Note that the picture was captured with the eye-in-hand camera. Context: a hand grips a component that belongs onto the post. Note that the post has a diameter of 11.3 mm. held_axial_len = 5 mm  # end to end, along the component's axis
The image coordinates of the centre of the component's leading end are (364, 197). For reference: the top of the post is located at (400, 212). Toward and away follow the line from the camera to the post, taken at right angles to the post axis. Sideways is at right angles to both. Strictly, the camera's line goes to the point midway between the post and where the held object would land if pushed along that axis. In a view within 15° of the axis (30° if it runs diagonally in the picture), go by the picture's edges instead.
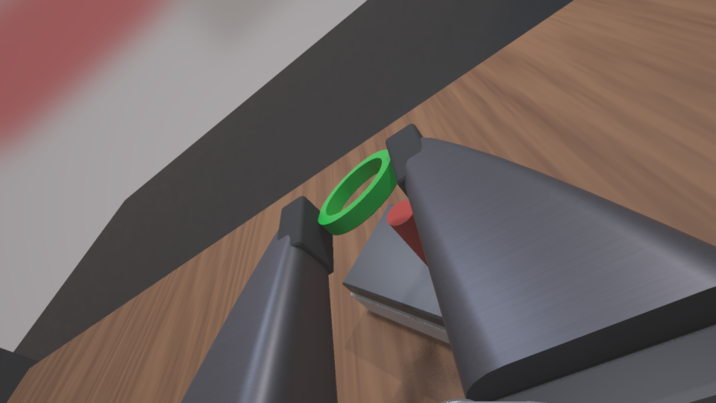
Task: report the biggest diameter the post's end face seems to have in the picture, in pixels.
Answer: 32
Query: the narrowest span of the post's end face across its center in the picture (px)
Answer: 19
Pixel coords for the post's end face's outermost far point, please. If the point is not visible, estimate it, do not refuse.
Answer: (393, 205)
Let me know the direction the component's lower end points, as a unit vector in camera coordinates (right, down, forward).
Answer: [0.69, 0.66, 0.31]
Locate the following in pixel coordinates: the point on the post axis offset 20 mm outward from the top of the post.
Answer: (368, 175)
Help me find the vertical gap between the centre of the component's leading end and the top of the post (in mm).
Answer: 23.9
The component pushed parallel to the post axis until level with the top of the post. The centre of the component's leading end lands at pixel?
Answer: (406, 244)
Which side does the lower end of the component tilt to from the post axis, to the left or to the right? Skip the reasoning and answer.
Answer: Right
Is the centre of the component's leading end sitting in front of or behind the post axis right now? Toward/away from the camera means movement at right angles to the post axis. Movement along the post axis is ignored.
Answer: In front
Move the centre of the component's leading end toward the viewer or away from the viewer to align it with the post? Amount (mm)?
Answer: 14.6 mm away
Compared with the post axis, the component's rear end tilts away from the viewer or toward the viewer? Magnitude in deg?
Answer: 14° away
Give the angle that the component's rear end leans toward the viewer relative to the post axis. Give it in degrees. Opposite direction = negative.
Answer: -14
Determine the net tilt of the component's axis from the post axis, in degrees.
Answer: 14
